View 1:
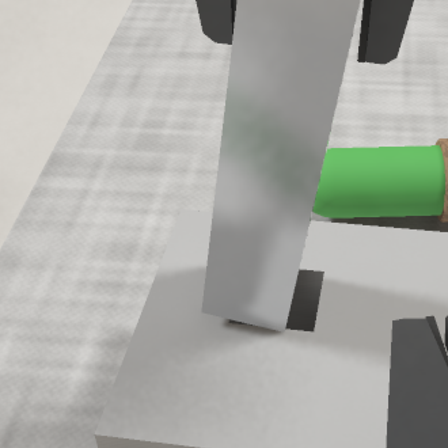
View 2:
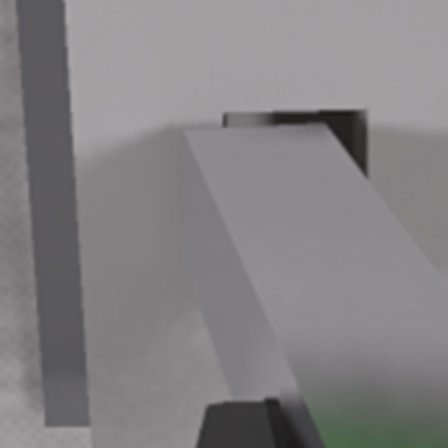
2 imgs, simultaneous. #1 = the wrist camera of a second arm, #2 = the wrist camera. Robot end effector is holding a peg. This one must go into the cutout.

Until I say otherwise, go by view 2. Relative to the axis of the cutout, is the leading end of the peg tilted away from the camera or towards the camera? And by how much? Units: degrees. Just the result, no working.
Towards, 4.0°
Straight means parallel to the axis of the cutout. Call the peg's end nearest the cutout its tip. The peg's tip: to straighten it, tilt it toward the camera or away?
Away, by 4.0°.
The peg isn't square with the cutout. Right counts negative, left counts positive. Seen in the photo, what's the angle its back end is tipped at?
-9.5°
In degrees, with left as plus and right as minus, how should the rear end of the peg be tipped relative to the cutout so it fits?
+9.5°
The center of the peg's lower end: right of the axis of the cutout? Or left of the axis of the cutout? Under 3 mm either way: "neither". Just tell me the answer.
Left
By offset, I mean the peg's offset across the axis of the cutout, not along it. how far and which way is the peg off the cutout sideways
5 mm left
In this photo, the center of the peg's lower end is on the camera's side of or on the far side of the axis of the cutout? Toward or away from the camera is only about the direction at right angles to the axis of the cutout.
Far side
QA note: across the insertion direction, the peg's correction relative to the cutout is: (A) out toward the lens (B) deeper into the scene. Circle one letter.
A
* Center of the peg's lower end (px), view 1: (251, 290)
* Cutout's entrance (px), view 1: (277, 296)
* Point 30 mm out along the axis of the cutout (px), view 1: (273, 169)
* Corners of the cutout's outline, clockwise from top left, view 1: (244, 263), (324, 271), (313, 331), (228, 323)
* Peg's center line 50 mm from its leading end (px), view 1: (290, 72)
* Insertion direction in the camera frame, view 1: [0.02, 0.77, 0.64]
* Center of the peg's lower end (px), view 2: (253, 193)
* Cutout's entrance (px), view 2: (295, 179)
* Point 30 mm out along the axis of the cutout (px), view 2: (307, 272)
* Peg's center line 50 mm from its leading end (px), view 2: (368, 411)
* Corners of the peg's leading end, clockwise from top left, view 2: (183, 130), (324, 123), (320, 254), (183, 262)
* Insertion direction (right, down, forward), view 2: [0.07, -0.29, 0.95]
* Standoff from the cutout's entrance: 2 mm
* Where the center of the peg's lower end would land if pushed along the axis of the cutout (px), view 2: (253, 188)
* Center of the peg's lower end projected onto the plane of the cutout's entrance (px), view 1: (252, 297)
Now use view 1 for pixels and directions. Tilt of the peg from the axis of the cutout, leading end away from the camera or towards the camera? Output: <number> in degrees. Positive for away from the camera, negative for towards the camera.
5.4
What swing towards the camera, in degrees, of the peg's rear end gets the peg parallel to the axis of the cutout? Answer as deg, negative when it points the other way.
-5.4
